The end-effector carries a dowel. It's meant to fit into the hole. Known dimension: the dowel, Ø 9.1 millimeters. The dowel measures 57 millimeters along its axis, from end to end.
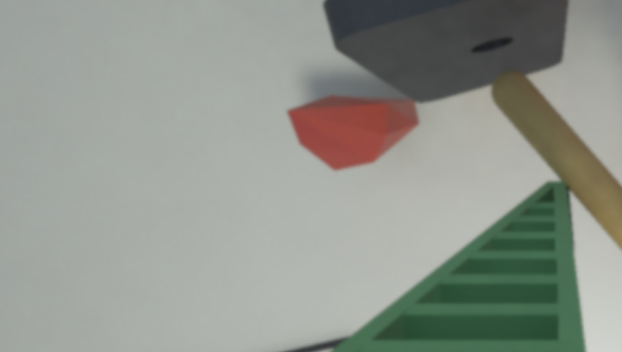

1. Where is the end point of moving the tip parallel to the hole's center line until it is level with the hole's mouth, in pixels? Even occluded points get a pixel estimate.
[490, 46]
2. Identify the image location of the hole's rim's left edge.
[471, 51]
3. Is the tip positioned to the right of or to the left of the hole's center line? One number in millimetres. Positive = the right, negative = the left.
-0.5
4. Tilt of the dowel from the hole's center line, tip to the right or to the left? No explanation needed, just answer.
Left
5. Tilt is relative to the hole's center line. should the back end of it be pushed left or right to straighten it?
left
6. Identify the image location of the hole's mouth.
[492, 45]
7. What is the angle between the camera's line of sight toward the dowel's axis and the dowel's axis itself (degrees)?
78°
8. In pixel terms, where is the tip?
[498, 76]
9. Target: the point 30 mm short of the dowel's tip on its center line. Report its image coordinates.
[590, 182]
